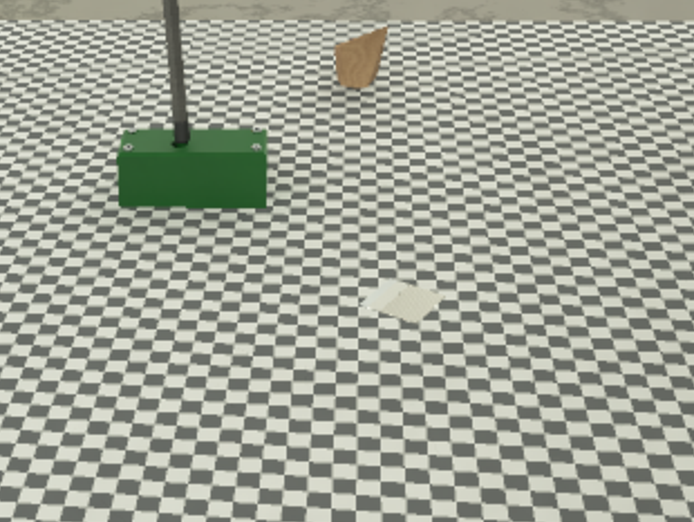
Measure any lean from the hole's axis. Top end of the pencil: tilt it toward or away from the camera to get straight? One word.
toward
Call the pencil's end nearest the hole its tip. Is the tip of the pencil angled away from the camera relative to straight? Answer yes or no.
no
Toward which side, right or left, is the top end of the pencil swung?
left
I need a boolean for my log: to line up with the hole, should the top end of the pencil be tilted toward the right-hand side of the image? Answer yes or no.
yes
